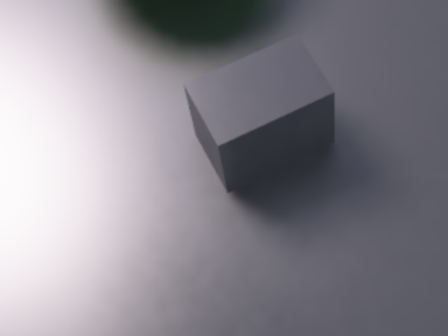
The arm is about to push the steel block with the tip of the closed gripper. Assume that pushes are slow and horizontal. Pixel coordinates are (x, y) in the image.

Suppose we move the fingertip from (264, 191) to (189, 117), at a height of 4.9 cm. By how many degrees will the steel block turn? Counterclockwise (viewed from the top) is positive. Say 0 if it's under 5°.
-37
